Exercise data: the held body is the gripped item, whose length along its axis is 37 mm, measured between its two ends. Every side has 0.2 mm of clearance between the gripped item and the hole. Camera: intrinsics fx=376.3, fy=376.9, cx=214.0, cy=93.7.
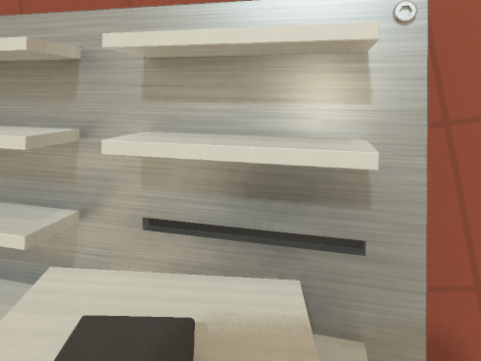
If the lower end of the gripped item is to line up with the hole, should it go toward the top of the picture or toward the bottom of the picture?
Up

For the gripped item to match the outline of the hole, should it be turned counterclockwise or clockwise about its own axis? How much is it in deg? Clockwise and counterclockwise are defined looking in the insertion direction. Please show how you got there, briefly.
Across its leading end, its midline runs from [50, 273] to [299, 286]
Matched to the hole, that would run from [50, 275] to [299, 284]
So it's rolled about 1° clockwise
So: Counterclockwise, 1°

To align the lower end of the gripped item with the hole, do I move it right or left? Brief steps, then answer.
Leading end at [171, 279], hole at [244, 235]
Gap along the axis ≈ 15.5 mm
Pushed straight in, it lands at [192, 254]
Its miss has a component of 52.5 px left
Scale that way ≈ 3.5 px/mm
Offset = 52.5 / 3.5 = 15.0 mm
So: Right

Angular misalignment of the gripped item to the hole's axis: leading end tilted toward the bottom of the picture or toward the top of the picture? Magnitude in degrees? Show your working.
Leading end at [171, 279]
10 mm back along its center line: [162, 307]
If it were straight, that would be at [154, 301]
The difference has a component of 5.0 px toward the bottom of the picture
At about 4.63 px/mm, that's 5.0 / 4.63 = 1.1 mm
Its back end leans asin(1.1 / 10) = 6° that way, so its leading end points toward the top of the picture
So: Up, 6°
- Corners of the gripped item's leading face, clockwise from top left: [50, 266], [299, 280], [298, 293], [50, 279]
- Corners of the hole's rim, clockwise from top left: [142, 217], [366, 240], [365, 256], [142, 230]
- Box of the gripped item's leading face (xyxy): [50, 266, 299, 293]
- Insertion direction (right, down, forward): [0.27, 0.01, 0.96]
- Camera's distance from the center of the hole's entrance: 10.9 cm
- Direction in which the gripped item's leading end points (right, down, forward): [0.08, -0.10, 0.99]
